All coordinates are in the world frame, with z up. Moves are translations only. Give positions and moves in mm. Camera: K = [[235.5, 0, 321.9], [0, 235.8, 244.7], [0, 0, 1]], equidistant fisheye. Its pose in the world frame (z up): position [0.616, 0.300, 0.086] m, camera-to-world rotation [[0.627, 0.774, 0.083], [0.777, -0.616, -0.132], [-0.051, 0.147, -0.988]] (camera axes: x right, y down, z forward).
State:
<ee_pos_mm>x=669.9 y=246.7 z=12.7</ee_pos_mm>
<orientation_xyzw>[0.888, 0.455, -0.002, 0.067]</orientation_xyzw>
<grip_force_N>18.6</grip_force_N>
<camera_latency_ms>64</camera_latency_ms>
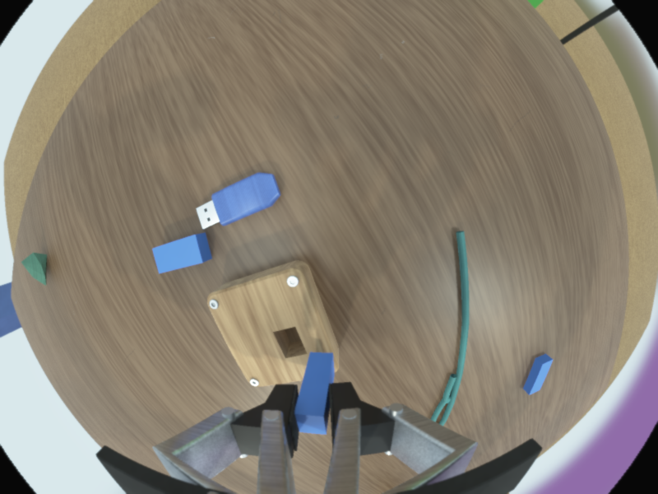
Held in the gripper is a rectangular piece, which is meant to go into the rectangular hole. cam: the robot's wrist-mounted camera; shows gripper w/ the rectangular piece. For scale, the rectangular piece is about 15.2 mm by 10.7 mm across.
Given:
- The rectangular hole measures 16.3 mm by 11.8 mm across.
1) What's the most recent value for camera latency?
64 ms
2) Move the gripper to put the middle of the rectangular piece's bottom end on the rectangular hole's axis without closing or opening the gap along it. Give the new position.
x=653.9 y=239.0 z=12.7
